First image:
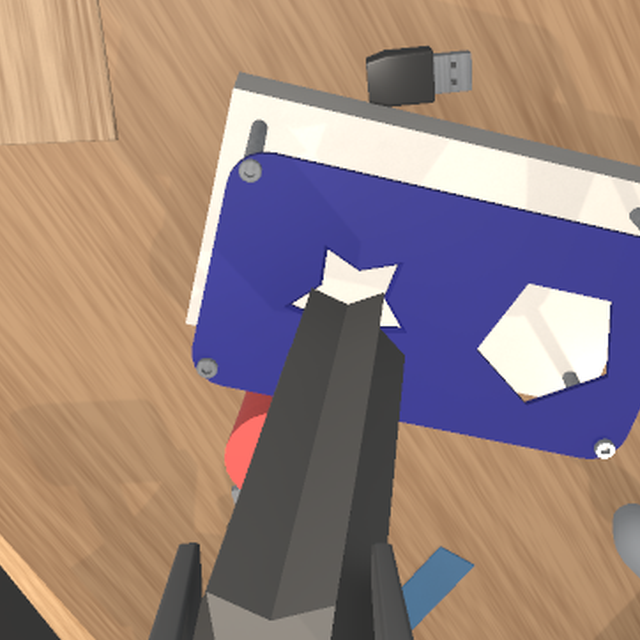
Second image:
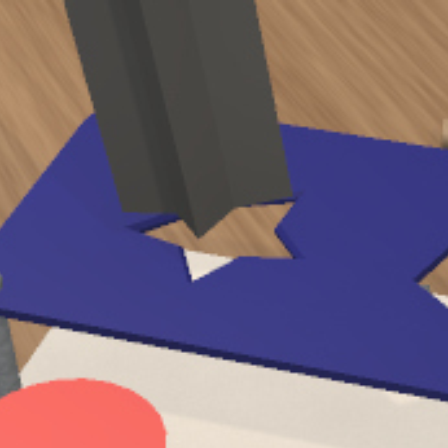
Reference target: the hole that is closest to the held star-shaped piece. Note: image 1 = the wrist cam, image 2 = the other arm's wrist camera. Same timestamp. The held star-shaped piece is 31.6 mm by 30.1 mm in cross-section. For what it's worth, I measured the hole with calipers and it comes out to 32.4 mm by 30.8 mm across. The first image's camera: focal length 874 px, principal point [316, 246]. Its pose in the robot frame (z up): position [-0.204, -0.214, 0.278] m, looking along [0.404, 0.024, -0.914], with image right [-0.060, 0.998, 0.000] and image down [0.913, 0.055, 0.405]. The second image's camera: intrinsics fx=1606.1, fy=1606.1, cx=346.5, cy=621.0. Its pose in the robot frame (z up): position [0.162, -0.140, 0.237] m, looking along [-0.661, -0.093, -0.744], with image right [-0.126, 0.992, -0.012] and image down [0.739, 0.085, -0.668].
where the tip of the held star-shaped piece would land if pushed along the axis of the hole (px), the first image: [346, 316]
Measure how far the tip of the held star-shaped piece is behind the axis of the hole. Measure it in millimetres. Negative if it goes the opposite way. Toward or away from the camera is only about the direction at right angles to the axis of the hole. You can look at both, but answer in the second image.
-4.1
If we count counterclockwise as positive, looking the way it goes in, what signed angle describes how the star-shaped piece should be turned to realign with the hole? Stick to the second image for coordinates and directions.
-13°
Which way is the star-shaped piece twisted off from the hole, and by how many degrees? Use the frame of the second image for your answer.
Counterclockwise, 13°
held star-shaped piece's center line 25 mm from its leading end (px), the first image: [336, 382]
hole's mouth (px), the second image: [224, 225]
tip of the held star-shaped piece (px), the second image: [210, 189]
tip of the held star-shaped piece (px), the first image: [347, 334]
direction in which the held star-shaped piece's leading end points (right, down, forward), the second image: [0.15, 0.69, 0.71]
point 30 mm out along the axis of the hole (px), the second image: [212, 80]
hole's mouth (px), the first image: [350, 302]
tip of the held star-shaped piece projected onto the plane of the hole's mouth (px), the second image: [215, 238]
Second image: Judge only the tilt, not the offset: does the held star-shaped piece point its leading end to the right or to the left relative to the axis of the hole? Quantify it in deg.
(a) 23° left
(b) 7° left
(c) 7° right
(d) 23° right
c
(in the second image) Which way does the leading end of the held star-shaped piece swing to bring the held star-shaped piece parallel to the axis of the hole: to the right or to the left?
left
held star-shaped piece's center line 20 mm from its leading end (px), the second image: [187, 87]
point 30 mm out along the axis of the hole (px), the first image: [355, 358]
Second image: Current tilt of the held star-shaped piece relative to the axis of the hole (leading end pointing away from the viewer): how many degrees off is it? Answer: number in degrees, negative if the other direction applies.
-3
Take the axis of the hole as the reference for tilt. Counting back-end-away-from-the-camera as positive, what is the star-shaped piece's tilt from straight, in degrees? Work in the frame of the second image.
3 degrees
